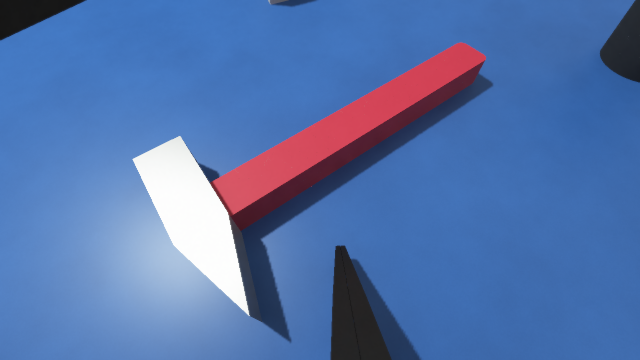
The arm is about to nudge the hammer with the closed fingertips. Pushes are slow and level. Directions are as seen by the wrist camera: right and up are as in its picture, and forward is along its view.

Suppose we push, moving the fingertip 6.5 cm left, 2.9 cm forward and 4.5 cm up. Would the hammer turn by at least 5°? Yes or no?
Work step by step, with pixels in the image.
The push goes from (340, 252) to (238, 172).
In the image, it goes mostly left.
The center of mass is at (220, 201). Projected to the push's height, it's at (222, 205).
The push's line passes above the center of mass.
Pushing left, above the center of mass, turns it counterclockwise.
Answer: Yes
